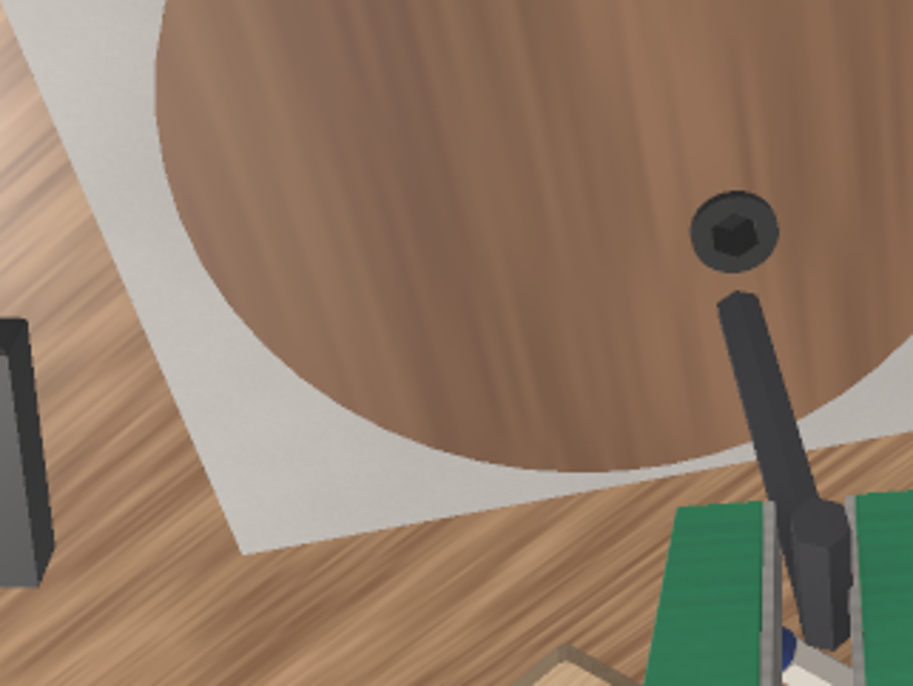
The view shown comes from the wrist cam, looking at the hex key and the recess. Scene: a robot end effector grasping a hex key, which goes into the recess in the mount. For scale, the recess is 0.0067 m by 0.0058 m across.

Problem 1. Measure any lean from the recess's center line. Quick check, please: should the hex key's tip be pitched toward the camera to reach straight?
No
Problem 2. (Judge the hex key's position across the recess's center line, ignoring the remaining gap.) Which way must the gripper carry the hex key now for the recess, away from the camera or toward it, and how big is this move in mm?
Toward the camera, 4 mm.
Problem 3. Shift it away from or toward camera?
Toward
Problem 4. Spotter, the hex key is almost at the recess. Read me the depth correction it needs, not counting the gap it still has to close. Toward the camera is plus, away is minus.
+4 mm
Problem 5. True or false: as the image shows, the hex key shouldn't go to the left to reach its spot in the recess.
True
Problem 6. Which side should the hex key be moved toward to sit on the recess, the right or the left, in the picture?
right
